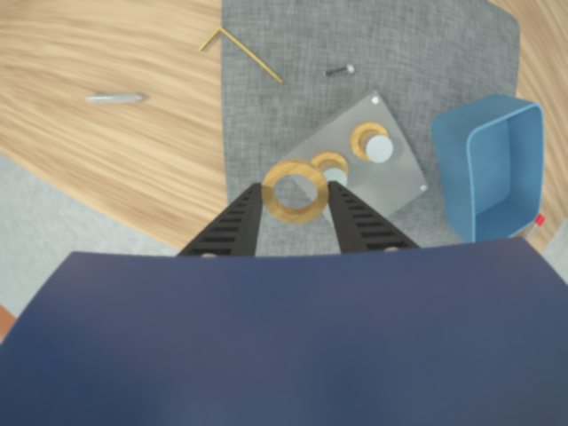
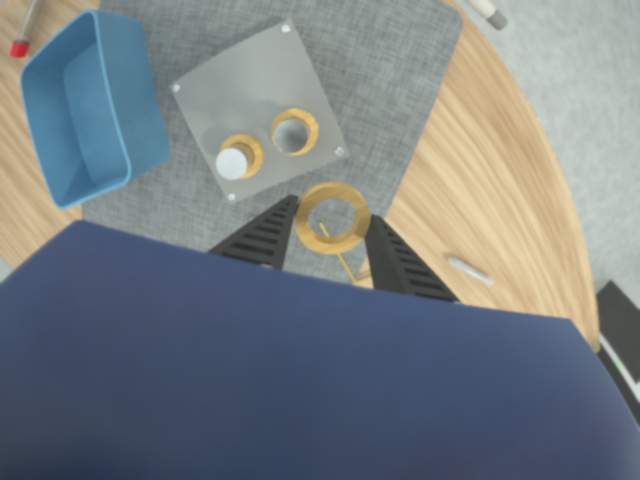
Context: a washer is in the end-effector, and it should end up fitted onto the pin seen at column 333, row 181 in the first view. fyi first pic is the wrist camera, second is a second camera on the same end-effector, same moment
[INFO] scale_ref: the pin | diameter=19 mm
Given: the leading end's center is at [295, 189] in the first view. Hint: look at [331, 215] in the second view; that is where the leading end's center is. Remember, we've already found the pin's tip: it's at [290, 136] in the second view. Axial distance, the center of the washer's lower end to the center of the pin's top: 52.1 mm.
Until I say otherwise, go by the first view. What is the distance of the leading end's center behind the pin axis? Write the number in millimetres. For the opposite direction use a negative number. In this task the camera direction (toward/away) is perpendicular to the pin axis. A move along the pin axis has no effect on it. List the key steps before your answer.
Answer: Leading end at [295, 189], pin at [333, 181]
Gap along the axis ≈ 52.1 mm
Pushed straight on, it lands at [293, 156]
Its miss has a component of 35.0 px toward the viewer
Scale that way ≈ 1.43 px/mm
Offset = 35.0 / 1.43 = 24.5 mm
So: -24.5

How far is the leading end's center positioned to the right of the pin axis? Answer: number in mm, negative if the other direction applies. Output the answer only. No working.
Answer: -20.8
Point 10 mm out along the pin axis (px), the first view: [335, 187]
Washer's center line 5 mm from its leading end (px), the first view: [294, 194]
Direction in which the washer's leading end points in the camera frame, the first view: [0.12, -0.50, 0.86]
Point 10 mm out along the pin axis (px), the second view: [288, 139]
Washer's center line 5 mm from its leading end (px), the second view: [333, 221]
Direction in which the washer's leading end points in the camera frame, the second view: [-0.09, -0.51, 0.86]
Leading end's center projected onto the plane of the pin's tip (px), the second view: [329, 178]

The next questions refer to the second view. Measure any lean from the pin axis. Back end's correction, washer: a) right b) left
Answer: b

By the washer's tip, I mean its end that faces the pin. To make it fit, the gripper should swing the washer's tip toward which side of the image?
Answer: Right
